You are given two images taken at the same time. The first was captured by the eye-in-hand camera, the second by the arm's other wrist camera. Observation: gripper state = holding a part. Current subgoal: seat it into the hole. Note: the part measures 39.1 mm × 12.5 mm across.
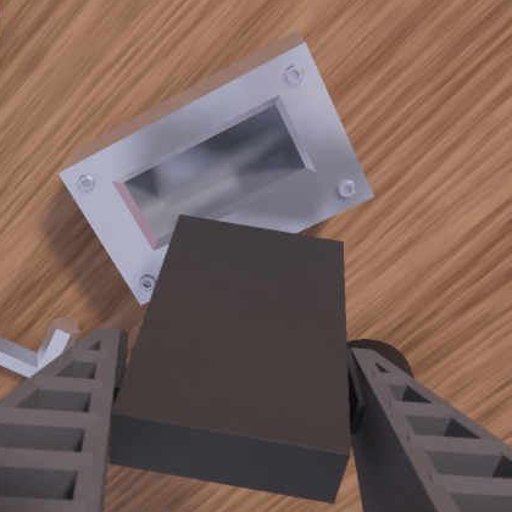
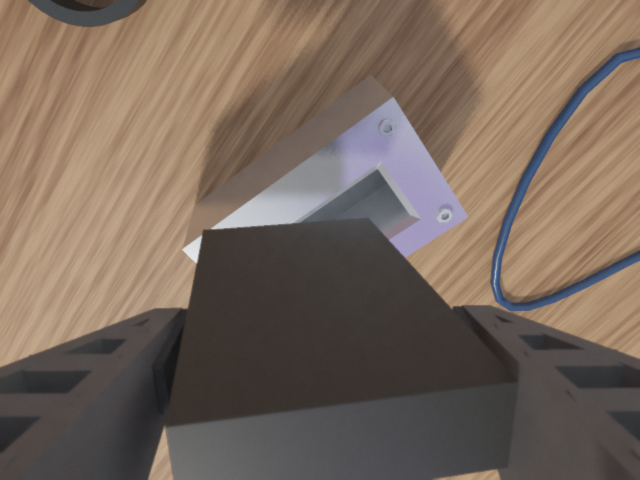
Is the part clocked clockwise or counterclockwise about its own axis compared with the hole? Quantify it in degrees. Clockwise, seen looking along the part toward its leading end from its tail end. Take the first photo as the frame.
35° clockwise
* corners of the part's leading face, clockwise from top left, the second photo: (202, 229), (368, 217), (368, 265), (208, 279)

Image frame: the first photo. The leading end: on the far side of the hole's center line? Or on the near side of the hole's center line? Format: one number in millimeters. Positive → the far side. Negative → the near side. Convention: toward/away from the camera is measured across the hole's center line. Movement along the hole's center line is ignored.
+11

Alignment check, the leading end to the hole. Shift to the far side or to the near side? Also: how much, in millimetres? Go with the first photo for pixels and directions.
11 mm to the near side
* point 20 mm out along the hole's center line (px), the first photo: (209, 201)
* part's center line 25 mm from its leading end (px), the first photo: (248, 310)

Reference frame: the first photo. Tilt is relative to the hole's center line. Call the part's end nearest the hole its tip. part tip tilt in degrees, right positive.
4

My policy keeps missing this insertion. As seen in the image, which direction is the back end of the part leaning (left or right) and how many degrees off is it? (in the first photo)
Left, 4 degrees
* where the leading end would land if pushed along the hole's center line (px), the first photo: (256, 220)
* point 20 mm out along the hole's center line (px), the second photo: (340, 276)
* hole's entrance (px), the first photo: (213, 177)
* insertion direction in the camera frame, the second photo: [-0.11, -0.48, 0.87]

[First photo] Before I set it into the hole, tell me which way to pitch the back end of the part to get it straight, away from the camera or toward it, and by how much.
Toward the camera by 10°
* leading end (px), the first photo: (257, 250)
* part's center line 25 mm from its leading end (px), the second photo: (302, 292)
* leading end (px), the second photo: (288, 248)
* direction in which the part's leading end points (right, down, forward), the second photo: [-0.16, -0.32, 0.93]
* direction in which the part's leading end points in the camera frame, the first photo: [0.12, -0.57, 0.81]

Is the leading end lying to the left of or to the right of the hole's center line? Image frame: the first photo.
right

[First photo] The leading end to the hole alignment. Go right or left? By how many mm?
12 mm left
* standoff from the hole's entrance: 21 mm
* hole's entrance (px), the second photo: (331, 239)
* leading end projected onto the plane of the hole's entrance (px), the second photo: (285, 209)
